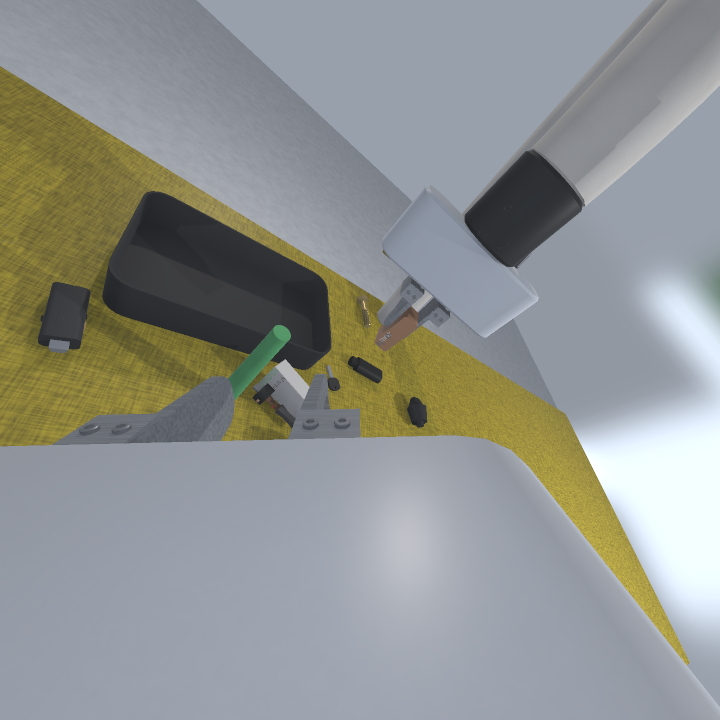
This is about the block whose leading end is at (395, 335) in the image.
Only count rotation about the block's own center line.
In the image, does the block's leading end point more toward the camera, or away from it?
toward
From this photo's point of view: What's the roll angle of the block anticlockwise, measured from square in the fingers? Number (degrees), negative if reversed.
-4
